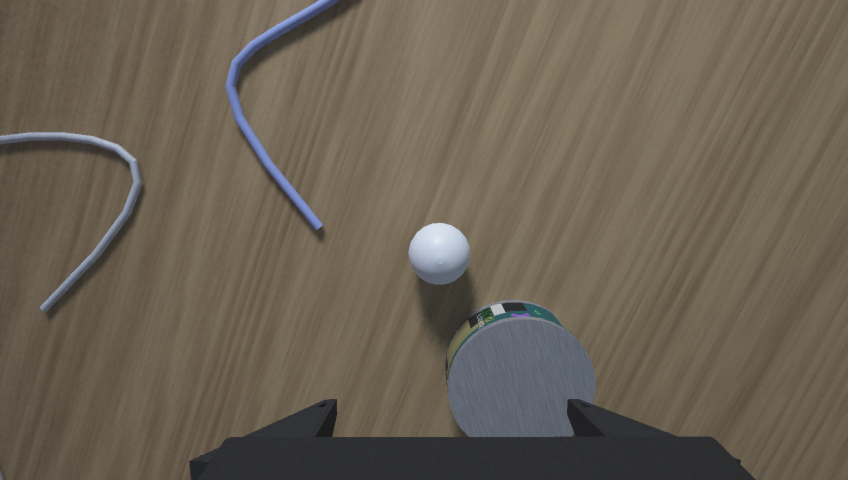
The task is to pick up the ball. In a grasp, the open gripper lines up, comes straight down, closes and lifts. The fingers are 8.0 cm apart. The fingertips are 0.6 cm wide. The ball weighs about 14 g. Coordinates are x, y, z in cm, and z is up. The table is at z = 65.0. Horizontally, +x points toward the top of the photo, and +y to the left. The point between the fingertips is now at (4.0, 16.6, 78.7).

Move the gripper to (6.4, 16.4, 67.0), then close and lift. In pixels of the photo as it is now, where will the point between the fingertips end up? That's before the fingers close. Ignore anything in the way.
(443, 262)

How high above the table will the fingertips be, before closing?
2.0 cm

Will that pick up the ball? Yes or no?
Yes

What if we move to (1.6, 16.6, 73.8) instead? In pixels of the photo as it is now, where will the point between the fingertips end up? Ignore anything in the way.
(444, 398)

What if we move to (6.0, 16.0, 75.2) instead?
(463, 318)

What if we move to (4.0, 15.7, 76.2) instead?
(473, 372)

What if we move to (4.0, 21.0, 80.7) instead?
(313, 440)
